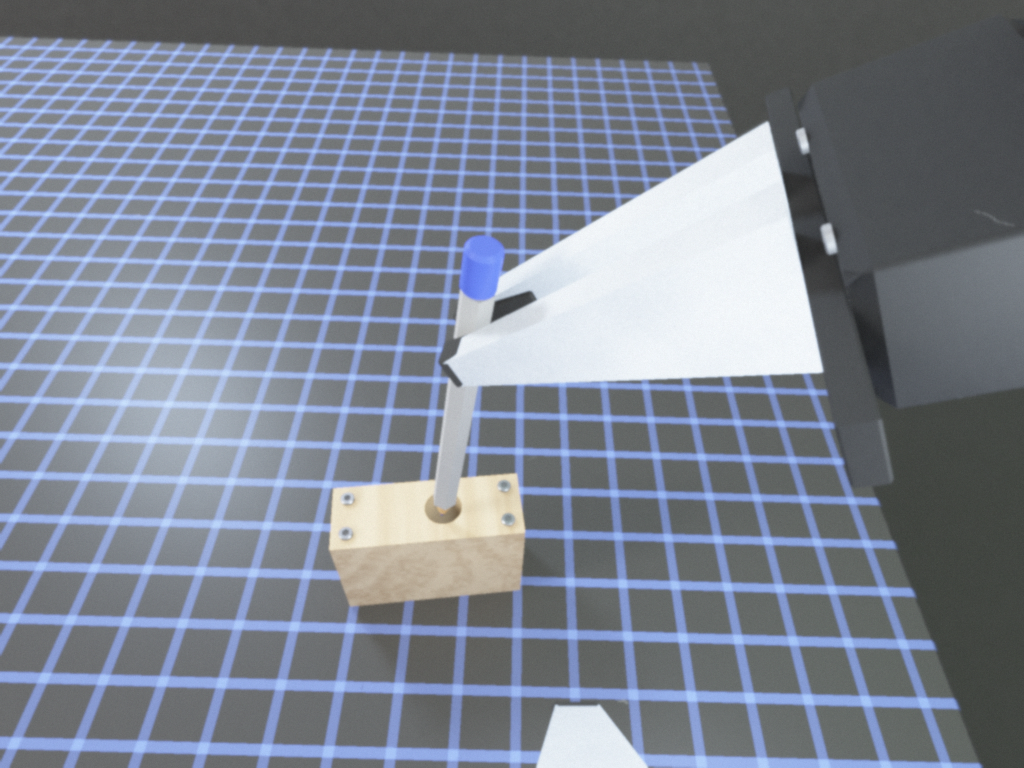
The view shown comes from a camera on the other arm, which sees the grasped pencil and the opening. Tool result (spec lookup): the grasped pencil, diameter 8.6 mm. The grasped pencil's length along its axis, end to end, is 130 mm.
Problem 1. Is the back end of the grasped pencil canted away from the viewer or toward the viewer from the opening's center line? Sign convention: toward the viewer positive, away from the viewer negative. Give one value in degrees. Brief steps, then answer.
Leading end at [442, 514]
50 mm back along its center line: [453, 443]
If it were straight, that would be at [434, 431]
The difference has a component of 12.3 px toward the viewer
At about 2.61 px/mm, that's 12.3 / 2.61 = 4.7 mm
Its back end leans asin(4.7 / 50) = 5° that way, so its leading end points away from the viewer
So: 5
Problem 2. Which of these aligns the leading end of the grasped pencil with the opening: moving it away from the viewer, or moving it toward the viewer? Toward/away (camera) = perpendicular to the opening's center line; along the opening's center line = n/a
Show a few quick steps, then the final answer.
Leading end at [442, 514], opening at [443, 507]
Gap along the axis ≈ 0.2 mm
Pushed straight in, it lands at [442, 514]
Its miss has a component of 7.3 px toward the viewer
Scale that way ≈ 2.38 px/mm
Offset = 7.3 / 2.38 = 3.1 mm
So: away
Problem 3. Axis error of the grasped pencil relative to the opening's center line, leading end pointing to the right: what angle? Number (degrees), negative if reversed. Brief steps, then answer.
Leading end at [442, 514]
50 mm back along its center line: [453, 443]
If it were straight, that would be at [434, 431]
The difference has a component of 18.1 px to the right
At about 3.26 px/mm, that's 18.1 / 3.26 = 5.6 mm
Its back end leans asin(5.6 / 50) = 6° that way, so its leading end points to the left
So: -6
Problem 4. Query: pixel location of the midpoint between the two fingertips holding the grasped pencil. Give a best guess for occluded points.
[457, 342]
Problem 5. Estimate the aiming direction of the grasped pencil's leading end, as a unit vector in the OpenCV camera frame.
[-0.15, 0.59, 0.79]
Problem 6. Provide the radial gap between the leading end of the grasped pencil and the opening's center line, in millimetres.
3.1 mm
